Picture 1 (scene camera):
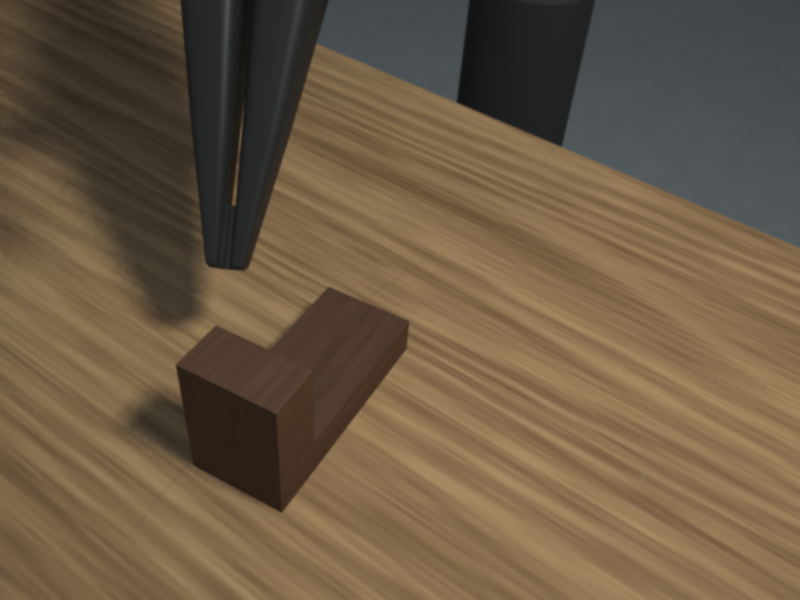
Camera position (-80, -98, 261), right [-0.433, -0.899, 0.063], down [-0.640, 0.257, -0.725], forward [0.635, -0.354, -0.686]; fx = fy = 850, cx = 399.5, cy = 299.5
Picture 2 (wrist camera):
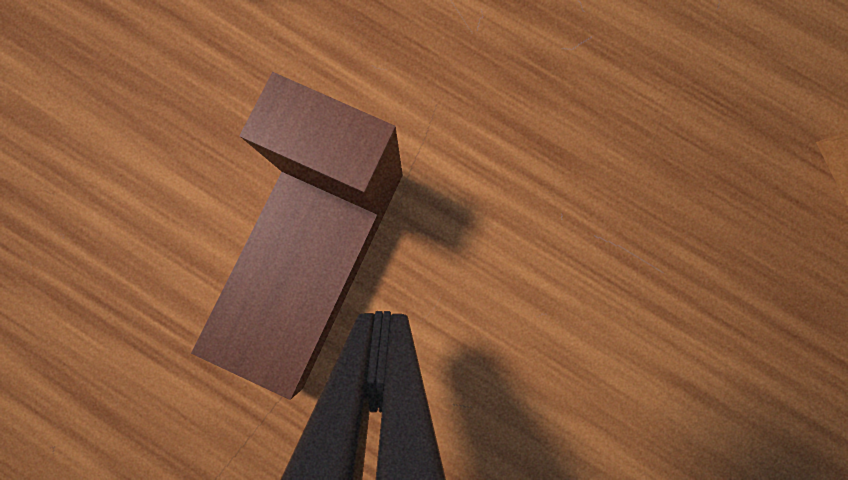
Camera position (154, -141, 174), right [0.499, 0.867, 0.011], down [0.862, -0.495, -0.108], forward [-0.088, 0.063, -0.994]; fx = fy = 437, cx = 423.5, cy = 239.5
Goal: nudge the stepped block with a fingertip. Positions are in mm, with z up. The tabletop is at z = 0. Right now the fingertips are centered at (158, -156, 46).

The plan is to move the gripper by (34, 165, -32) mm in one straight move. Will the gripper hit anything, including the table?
No.

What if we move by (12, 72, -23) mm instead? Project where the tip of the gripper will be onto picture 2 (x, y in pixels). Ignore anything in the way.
(586, 244)

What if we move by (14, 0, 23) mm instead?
(405, 387)

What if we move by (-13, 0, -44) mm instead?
(376, 286)

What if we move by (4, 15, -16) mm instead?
(433, 308)

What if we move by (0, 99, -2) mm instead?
(668, 160)

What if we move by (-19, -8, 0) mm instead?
(327, 284)

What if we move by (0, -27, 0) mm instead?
(301, 373)
